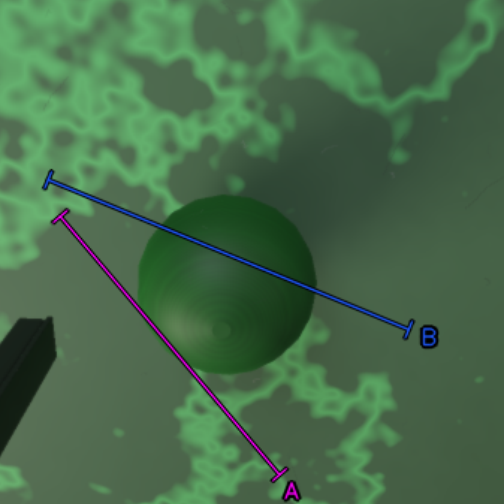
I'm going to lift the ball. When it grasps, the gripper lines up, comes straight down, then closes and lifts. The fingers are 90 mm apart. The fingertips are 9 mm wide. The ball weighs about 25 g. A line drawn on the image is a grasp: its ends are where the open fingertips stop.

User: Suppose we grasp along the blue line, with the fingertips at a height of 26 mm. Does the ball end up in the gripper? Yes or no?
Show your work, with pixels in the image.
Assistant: Open fingertips: [48, 179] and [408, 329]
Way in: clear.
The fingers overlap it by 16 mm from their tips.
Width at the pads: 39 mm
Once gripped, the pads press on it about 20° from head-on.
Weight: about 25 g
Center of mass: [227, 283], 9 mm horizontally from the middle of where it's gripped
The pads can hold that.
Answer: Yes
